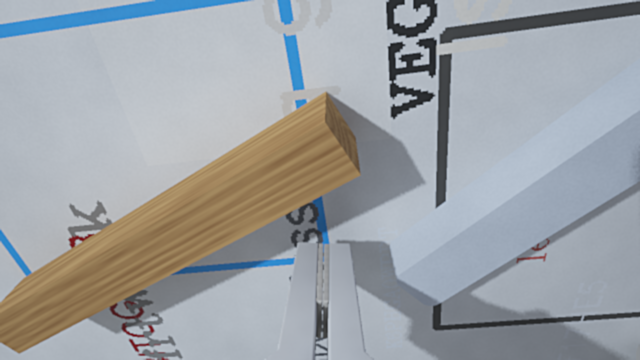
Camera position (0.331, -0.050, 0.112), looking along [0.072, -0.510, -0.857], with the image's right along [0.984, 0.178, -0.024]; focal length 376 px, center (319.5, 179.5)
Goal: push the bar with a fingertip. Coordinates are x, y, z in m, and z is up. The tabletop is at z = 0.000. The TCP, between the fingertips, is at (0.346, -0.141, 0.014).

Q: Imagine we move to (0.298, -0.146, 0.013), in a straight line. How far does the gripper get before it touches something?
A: About 0.029 m
